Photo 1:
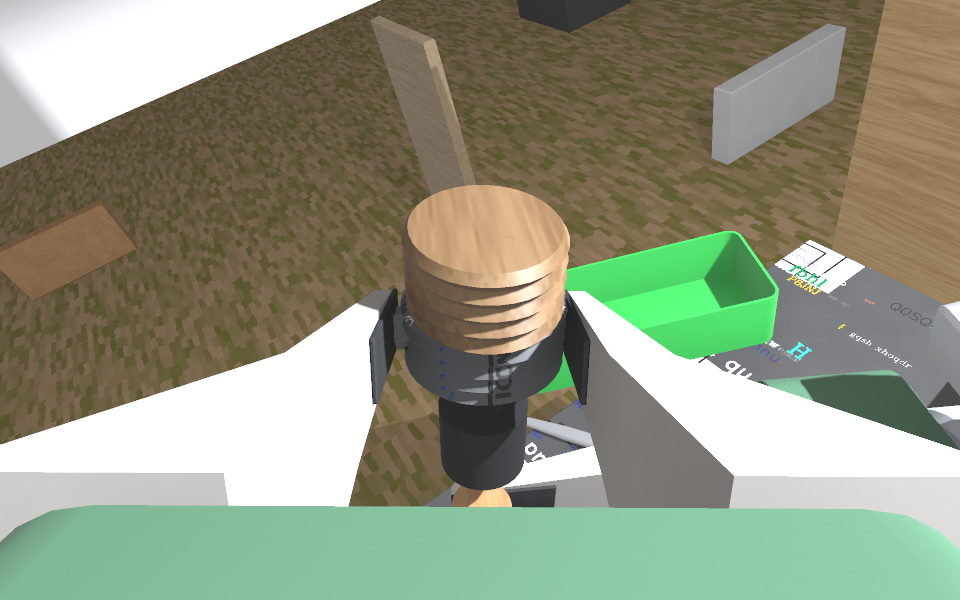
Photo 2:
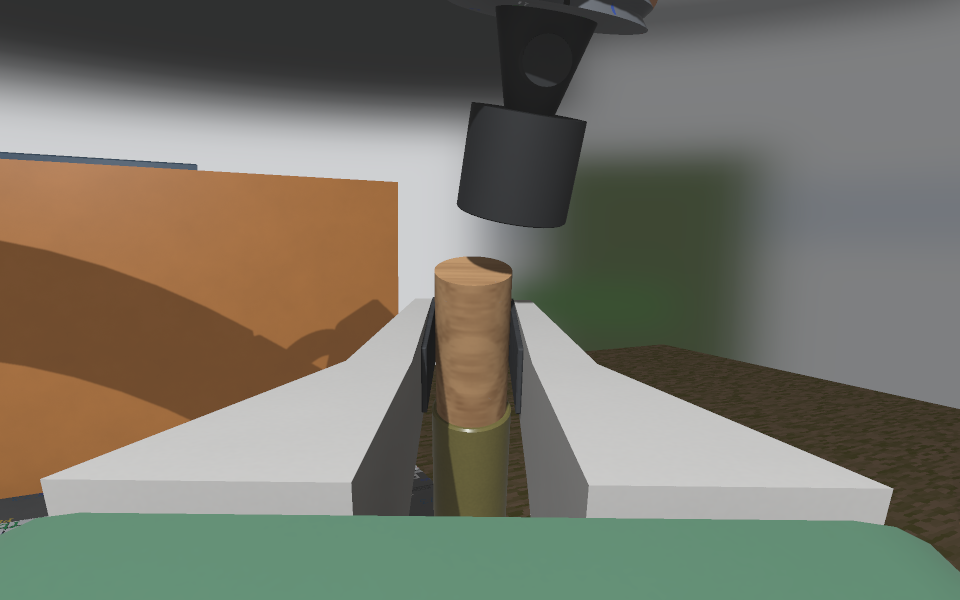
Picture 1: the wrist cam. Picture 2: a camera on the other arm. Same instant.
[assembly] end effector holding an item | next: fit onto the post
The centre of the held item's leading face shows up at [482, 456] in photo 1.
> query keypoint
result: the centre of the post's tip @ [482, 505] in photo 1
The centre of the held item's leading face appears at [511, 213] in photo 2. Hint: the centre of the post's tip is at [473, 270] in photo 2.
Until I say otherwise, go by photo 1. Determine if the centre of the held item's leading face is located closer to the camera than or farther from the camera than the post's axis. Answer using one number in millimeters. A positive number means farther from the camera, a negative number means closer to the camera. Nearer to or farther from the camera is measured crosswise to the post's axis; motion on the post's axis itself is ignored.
9

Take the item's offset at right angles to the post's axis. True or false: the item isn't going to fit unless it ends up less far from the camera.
True

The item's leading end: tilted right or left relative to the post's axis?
right

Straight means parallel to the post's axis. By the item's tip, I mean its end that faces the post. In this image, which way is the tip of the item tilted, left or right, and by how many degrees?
Right, 7 degrees

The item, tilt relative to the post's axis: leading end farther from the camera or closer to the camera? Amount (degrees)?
7° closer

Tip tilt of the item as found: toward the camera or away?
As found, the tip is tilted 7° toward the camera.
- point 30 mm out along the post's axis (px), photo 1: [492, 455]
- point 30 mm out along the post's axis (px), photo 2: [475, 154]
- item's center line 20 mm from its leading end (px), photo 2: [525, 132]
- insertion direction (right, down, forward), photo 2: [-0.02, 0.91, 0.42]
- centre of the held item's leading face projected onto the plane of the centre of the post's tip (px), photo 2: [508, 269]
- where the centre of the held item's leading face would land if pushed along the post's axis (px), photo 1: [478, 481]
